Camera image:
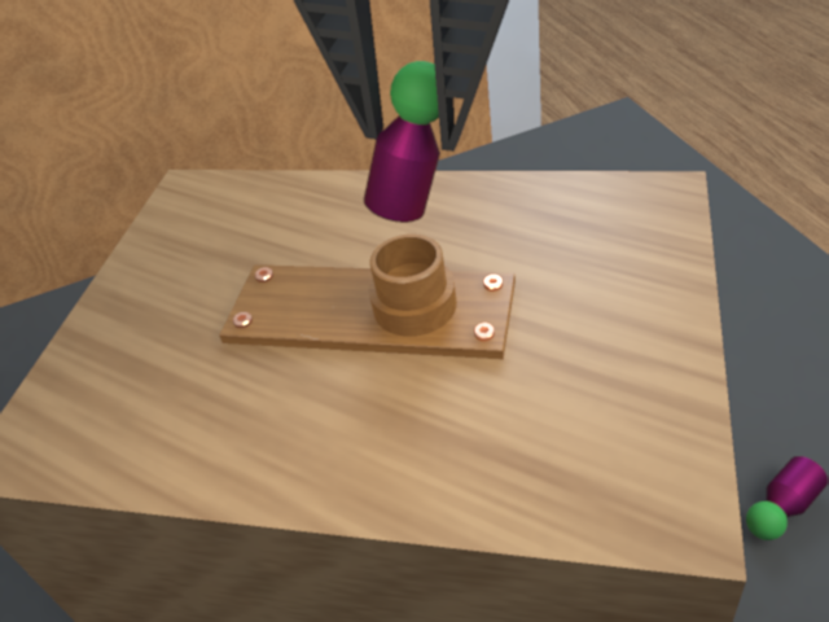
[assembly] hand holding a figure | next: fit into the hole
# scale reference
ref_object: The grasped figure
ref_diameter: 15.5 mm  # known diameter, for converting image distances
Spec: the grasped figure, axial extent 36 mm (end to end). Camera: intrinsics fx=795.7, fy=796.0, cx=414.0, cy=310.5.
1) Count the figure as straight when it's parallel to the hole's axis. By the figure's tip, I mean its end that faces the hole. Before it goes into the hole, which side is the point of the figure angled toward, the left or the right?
It's angled toward the left.
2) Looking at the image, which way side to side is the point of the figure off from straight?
Left
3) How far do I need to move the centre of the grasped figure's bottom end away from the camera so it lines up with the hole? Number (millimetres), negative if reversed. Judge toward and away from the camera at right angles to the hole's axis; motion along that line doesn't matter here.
2.0
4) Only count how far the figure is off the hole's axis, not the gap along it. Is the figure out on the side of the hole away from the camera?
No
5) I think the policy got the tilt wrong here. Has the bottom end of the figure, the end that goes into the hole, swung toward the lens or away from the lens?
toward
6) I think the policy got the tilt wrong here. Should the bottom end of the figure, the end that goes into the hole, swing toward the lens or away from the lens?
away
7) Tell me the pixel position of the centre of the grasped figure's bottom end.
(393, 207)
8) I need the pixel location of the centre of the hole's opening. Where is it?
(405, 256)
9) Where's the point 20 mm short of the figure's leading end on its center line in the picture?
(411, 132)
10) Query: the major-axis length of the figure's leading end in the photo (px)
59
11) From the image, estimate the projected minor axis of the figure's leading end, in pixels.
27
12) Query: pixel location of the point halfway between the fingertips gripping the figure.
(412, 138)
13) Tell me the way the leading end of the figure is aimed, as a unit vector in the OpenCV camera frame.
[-0.22, 0.80, 0.56]
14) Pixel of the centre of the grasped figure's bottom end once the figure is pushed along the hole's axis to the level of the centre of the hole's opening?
(403, 262)
